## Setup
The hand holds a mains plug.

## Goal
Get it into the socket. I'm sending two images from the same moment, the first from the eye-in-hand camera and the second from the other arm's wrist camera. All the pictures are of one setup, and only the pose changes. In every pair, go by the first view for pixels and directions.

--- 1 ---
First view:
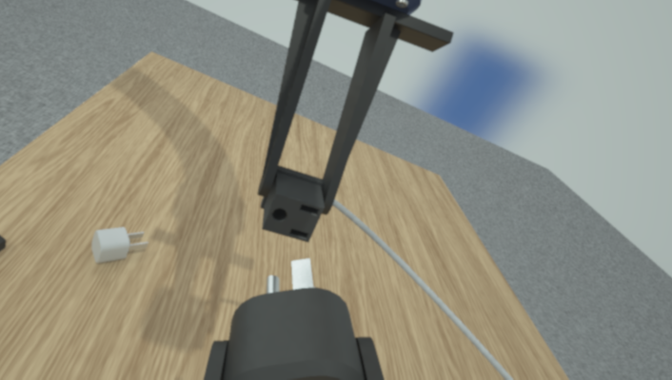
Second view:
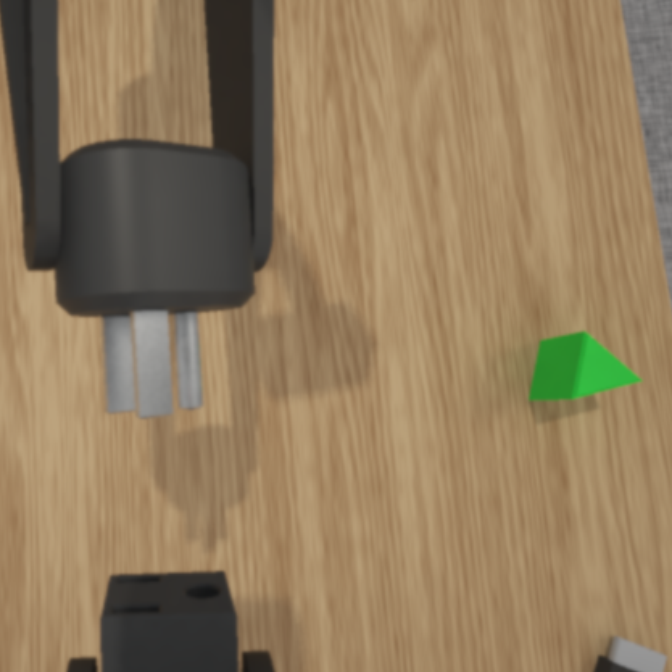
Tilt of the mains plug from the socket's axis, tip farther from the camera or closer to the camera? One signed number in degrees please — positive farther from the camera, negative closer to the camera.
-1
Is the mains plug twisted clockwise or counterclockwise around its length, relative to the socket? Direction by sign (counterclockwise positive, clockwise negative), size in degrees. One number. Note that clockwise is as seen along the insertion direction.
29
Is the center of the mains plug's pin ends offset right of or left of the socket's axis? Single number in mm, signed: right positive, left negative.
-1.8
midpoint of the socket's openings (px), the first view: (292, 218)

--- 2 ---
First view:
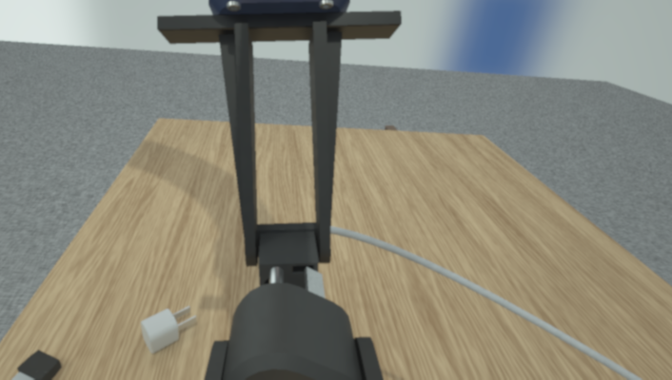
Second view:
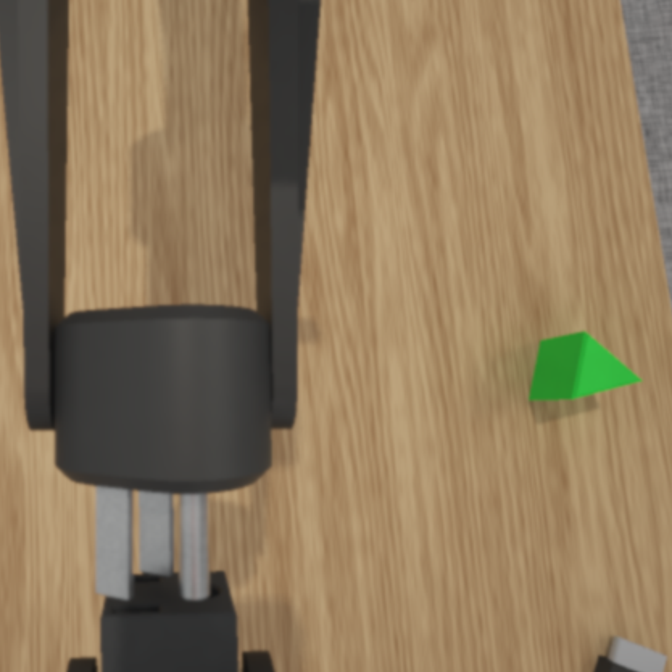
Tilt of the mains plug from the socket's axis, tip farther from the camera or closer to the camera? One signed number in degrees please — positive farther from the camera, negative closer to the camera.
-2
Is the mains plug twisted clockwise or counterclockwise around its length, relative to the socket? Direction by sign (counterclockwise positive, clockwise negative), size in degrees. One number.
-31
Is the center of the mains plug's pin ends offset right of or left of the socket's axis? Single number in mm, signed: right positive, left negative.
0.9
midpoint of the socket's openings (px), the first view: (289, 284)

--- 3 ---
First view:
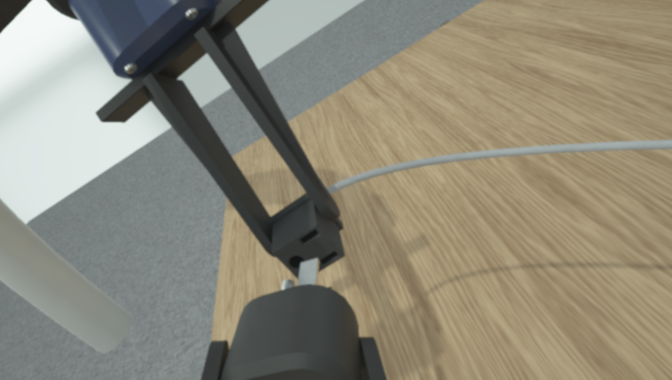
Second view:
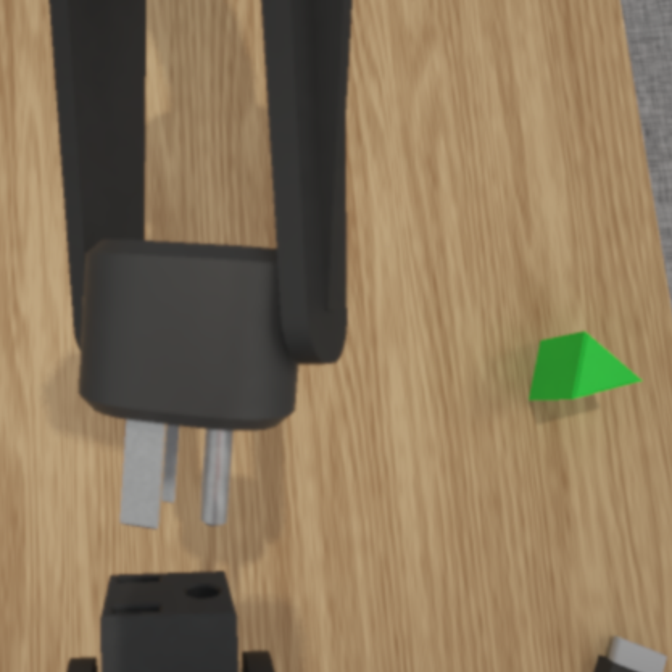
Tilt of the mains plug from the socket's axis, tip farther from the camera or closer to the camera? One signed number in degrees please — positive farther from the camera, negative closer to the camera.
2
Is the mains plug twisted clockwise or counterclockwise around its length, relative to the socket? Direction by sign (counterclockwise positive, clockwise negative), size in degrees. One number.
-13
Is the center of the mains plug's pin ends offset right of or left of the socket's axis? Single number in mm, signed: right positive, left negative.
-2.4
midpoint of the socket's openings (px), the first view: (308, 254)

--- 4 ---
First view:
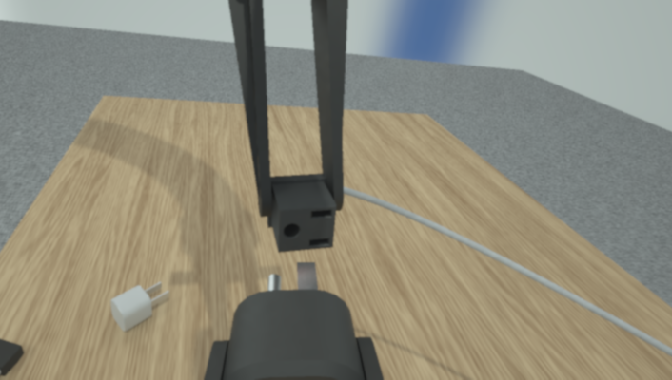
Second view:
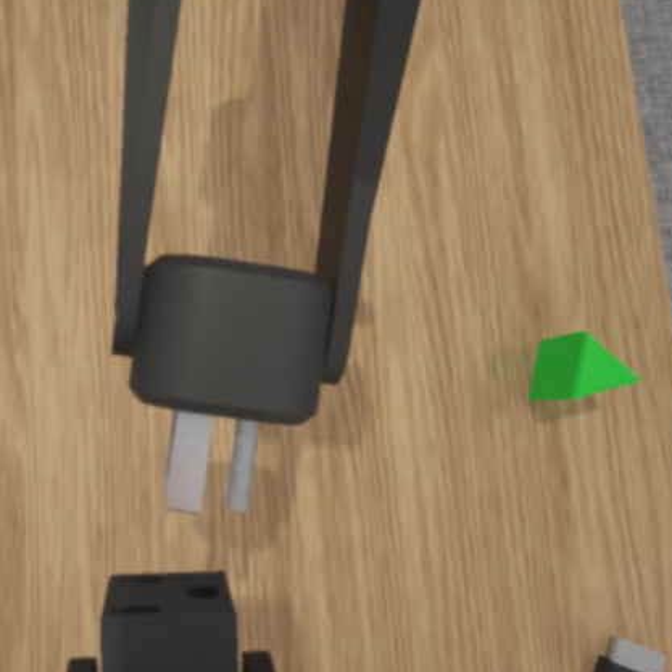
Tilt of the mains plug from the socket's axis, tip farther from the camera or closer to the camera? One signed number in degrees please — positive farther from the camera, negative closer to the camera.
3
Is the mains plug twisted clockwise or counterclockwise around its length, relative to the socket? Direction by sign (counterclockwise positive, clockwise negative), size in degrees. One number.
3
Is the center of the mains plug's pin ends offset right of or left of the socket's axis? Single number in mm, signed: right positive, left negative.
-10.7
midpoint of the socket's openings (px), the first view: (307, 229)

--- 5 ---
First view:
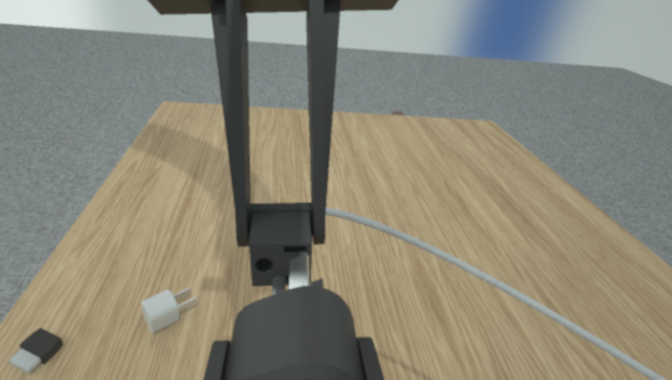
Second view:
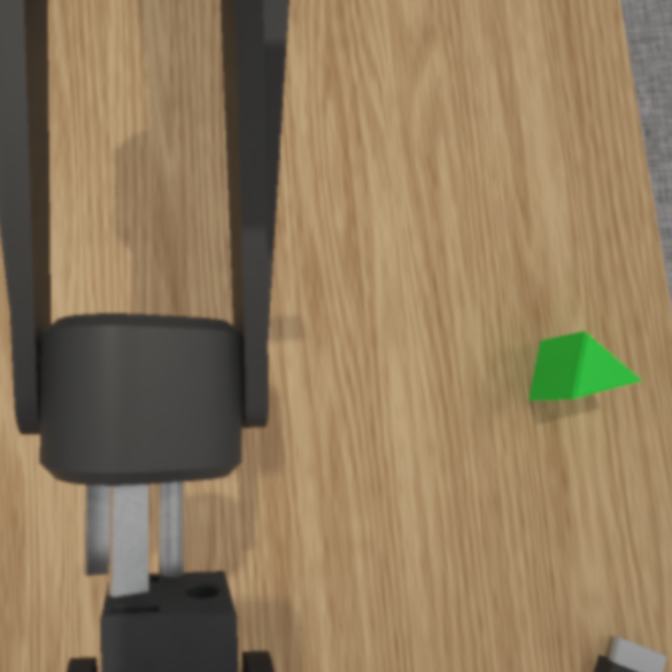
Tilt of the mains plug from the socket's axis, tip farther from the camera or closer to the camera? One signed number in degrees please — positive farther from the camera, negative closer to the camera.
-4
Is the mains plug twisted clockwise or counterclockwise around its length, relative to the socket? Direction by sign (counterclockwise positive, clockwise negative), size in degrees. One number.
26
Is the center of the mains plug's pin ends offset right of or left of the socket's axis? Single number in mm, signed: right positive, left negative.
4.6
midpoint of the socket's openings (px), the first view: (280, 265)
